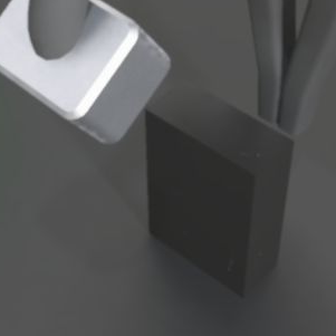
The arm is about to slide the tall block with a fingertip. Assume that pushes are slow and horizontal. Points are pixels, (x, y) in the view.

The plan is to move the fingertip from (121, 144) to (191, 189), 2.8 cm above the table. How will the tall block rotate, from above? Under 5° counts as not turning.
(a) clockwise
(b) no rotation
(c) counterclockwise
b
